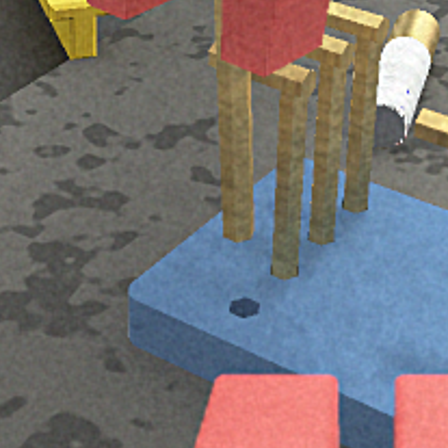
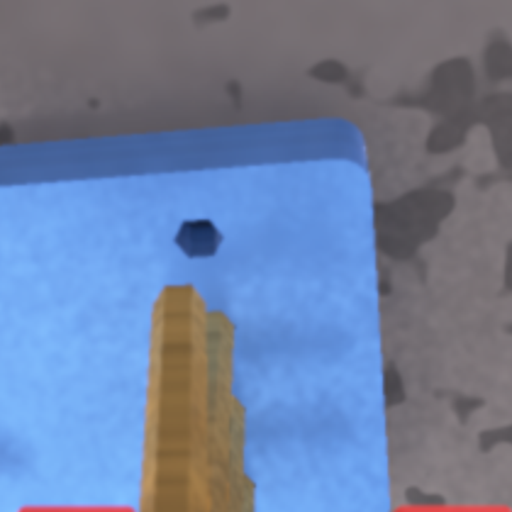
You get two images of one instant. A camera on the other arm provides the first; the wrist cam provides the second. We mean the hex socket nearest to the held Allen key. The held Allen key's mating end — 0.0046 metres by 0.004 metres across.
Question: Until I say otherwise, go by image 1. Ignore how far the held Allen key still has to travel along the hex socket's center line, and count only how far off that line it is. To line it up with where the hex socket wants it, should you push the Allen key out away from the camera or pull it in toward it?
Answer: Push out
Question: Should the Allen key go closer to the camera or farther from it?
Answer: Farther
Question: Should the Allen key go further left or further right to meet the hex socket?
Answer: right
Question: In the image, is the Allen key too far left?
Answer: Yes
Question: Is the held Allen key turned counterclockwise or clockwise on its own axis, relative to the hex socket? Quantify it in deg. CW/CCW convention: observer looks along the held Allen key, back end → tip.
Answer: clockwise, 5°
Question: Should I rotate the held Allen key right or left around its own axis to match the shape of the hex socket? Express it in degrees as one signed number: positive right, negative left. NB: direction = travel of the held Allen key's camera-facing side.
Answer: 5
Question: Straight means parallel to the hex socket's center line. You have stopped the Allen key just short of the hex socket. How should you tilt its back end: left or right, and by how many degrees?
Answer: Right, 3°
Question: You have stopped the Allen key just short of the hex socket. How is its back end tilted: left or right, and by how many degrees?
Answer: Left, 3°
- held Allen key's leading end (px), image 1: (238, 234)
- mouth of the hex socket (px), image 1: (244, 307)
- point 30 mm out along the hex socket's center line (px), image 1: (251, 132)
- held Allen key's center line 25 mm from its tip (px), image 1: (233, 76)
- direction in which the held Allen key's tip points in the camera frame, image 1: [-0.02, 0.89, 0.45]
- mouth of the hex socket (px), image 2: (198, 238)
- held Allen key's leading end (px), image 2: (179, 302)
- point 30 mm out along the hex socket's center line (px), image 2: (180, 448)
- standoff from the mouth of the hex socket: 15.0 mm
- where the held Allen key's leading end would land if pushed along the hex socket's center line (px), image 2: (188, 212)
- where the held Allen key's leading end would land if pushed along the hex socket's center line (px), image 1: (235, 320)
